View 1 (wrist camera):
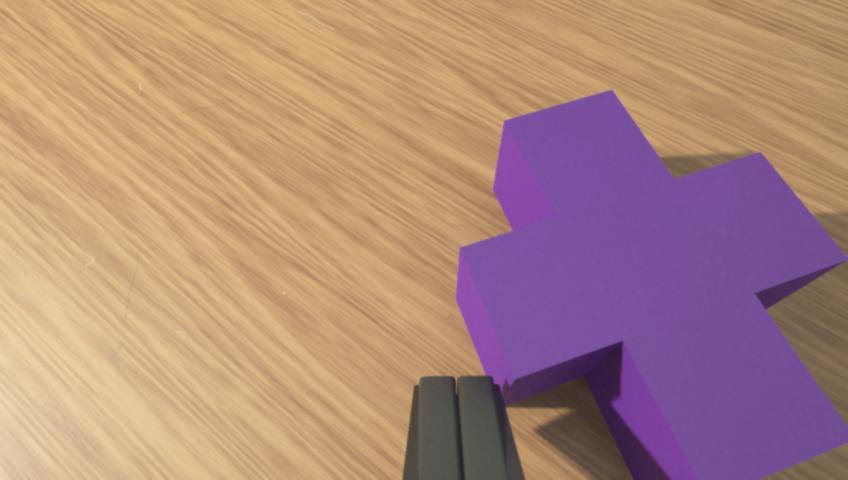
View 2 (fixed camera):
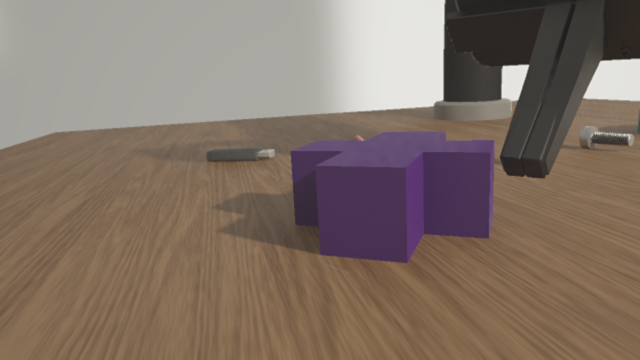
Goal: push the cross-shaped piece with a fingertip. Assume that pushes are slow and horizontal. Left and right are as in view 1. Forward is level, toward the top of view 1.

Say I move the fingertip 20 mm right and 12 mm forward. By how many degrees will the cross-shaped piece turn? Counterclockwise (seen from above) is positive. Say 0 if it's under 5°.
0
